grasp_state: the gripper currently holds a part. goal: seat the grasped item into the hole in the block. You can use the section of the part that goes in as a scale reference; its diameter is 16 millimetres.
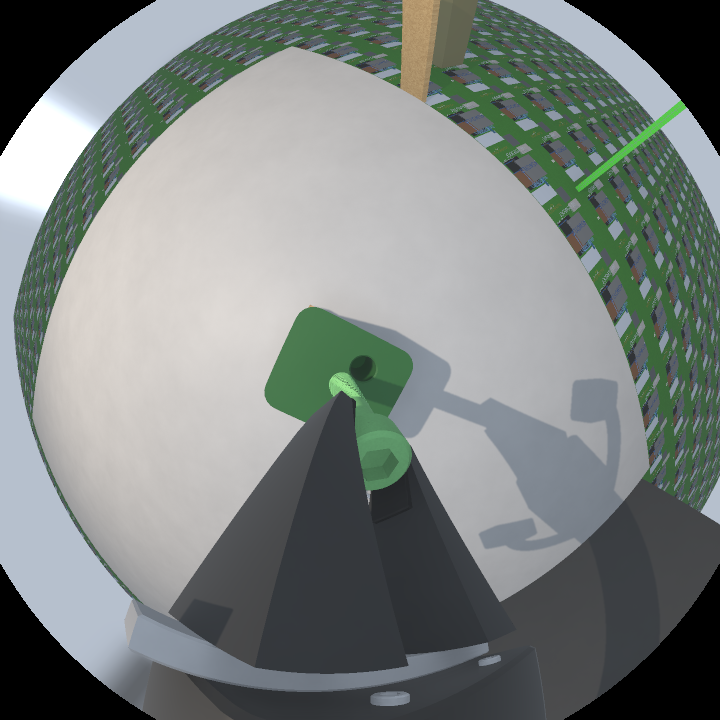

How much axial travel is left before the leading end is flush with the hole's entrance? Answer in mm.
Hard to tell from nearly end-on: roughly 6 to 24 mm. A side view would help.
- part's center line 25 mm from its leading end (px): x=347, y=398
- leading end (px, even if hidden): x=341, y=383
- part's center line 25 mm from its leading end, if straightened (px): x=344, y=395
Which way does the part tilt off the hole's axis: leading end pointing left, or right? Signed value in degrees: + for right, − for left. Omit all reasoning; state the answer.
-4
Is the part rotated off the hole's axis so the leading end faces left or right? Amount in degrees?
4° left
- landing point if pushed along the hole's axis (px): x=340, y=379
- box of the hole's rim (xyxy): [350, 356, 376, 381]
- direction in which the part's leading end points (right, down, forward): [-0.20, -0.23, 0.95]
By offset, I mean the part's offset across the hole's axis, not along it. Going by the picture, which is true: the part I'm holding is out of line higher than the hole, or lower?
lower
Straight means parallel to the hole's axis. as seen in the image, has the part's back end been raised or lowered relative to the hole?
it's been lowered.
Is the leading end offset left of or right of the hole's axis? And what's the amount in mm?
16 mm left
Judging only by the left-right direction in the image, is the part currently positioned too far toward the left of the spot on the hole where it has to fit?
Yes
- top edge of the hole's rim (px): x=363, y=356
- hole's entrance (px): x=363, y=369
